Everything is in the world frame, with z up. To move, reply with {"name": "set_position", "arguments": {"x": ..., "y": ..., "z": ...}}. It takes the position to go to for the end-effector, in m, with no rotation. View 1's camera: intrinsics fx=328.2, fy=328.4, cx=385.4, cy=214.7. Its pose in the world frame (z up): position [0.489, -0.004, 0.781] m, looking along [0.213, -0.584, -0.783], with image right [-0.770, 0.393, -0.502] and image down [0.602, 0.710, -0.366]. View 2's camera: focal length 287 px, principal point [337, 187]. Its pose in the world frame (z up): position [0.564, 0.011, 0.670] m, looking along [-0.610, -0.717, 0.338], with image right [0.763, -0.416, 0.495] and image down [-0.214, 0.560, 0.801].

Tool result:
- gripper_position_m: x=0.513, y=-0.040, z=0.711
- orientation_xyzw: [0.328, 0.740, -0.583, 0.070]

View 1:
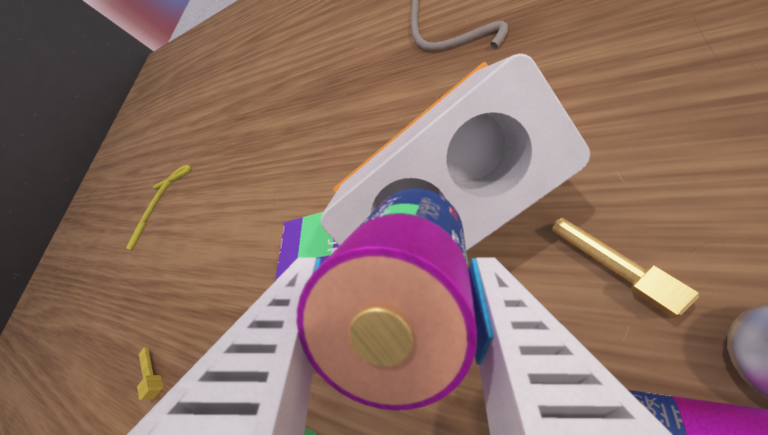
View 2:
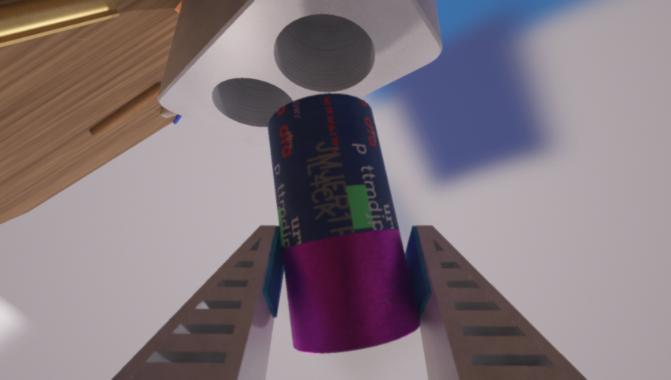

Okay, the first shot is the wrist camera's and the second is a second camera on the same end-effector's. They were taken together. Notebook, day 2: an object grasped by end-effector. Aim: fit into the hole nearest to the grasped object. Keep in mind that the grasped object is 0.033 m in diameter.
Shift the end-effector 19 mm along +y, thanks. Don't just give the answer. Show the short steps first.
Now at x=0.513, y=-0.040, z=0.711
Move by x=0.000, y=0.019, z=0.000
x: 0.513 + 0.000 = 0.513
y: -0.040 + 0.019 = -0.021
z: 0.711 + 0.000 = 0.711
Answer: {"name": "set_position", "arguments": {"x": 0.513, "y": -0.021, "z": 0.711}}
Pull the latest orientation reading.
[0.328, 0.740, -0.583, 0.070]
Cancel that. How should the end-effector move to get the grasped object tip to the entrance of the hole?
{"name": "set_position", "arguments": {"x": 0.515, "y": -0.058, "z": 0.695}}
